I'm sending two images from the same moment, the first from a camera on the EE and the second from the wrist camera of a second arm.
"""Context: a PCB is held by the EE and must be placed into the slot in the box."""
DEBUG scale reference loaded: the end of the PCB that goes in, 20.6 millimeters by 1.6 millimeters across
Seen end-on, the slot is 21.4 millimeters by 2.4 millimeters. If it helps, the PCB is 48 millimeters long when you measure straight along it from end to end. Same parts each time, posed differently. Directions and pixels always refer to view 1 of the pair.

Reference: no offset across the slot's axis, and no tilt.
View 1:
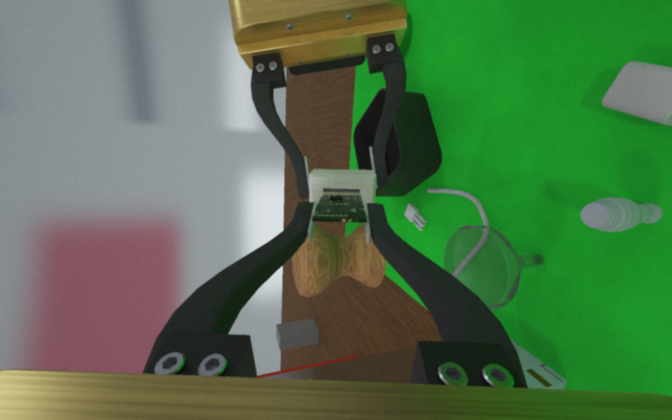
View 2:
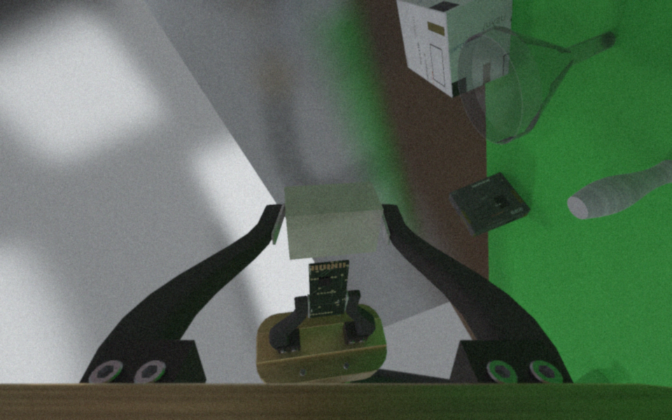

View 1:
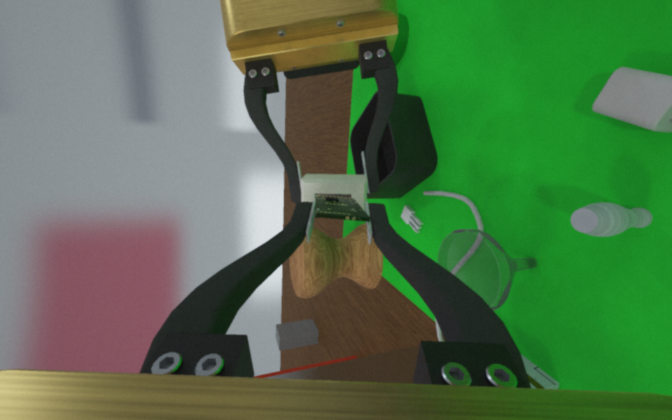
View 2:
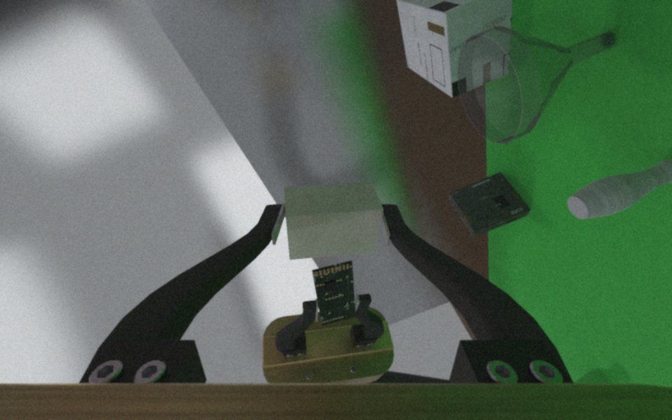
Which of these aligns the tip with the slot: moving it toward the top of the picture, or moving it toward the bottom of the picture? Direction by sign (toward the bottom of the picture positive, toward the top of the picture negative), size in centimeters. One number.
0.2
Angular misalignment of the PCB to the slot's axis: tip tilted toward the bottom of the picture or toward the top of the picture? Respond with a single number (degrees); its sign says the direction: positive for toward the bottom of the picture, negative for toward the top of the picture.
3
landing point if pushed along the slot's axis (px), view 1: (335, 192)
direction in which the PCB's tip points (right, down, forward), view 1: [-0.07, -0.19, 0.98]

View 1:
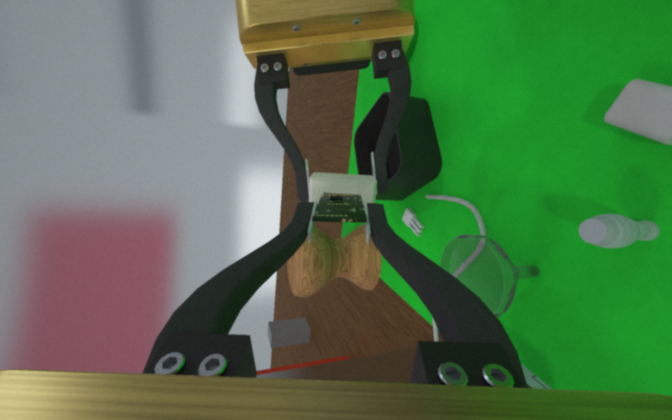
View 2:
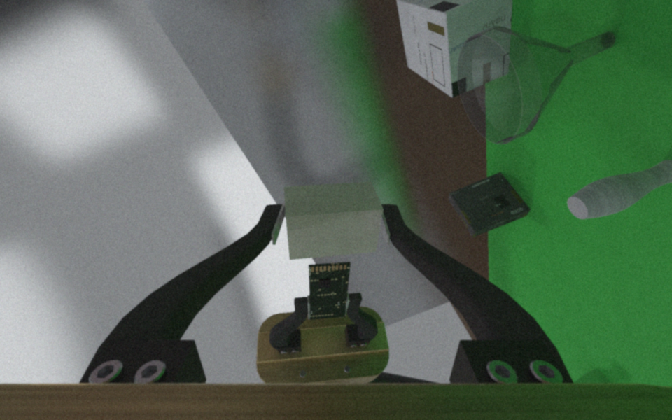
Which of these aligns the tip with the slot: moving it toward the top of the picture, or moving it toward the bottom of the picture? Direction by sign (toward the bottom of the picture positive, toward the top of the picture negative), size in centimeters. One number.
0.3
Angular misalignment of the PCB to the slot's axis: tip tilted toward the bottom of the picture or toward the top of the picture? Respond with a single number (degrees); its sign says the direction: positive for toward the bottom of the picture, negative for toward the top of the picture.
0
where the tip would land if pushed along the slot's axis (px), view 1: (341, 191)
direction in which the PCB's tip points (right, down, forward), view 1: [0.03, -0.24, 0.97]

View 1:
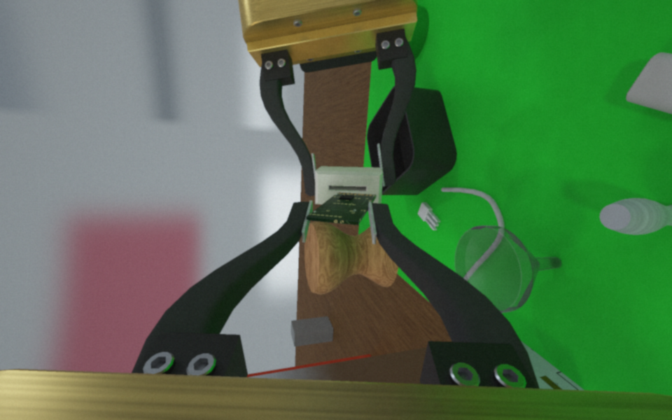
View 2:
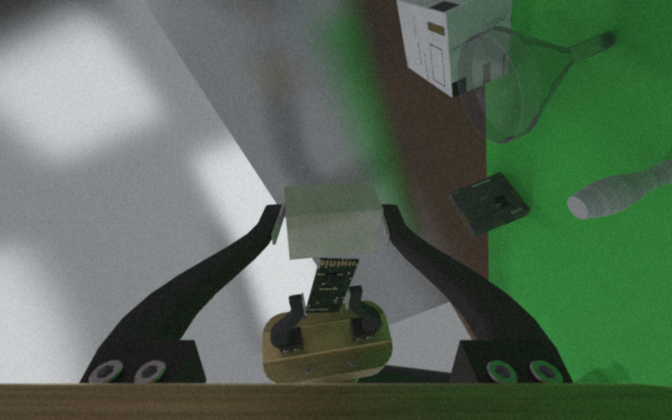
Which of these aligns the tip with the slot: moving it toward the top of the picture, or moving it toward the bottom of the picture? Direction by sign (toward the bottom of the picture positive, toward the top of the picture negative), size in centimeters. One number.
-0.1
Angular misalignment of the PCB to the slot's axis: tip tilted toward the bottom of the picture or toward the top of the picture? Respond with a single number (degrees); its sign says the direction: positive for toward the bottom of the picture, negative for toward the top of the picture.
-1
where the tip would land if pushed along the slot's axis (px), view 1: (357, 190)
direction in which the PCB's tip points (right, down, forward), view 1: [0.26, -0.25, 0.93]
